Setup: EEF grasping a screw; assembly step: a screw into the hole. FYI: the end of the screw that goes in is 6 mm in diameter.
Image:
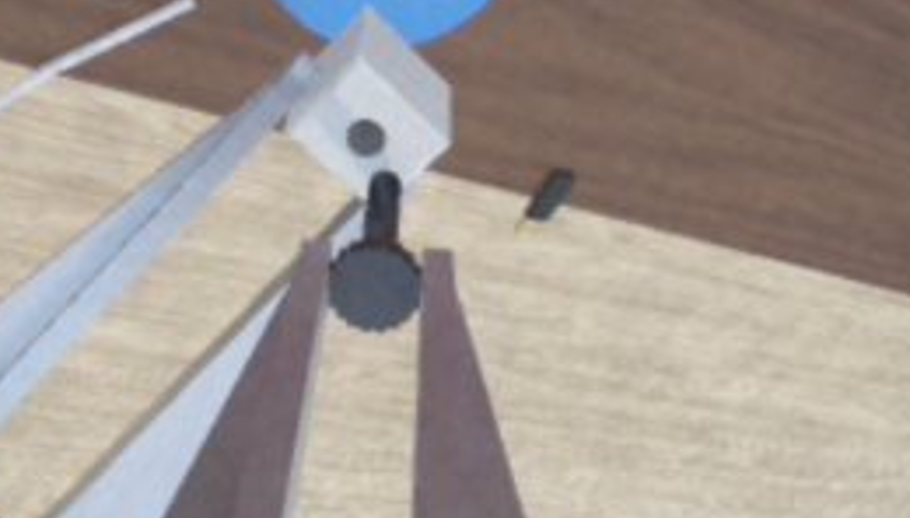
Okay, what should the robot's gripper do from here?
Shift the screw 4.3 mm left and 6.6 mm to the near side. Then guide it straight in.
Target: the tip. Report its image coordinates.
(385, 184)
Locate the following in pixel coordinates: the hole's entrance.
(365, 138)
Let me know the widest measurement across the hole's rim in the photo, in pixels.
41 px
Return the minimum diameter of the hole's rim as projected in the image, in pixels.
38 px
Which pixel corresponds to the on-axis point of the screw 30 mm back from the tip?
(376, 264)
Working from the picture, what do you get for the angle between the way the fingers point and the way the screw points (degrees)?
0.0°
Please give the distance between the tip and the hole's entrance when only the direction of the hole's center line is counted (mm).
3.2 mm
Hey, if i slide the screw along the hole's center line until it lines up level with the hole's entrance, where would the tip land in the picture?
(386, 177)
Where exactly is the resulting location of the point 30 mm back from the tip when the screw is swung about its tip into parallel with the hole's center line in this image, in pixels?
(376, 264)
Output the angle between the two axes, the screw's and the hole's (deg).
0.0°
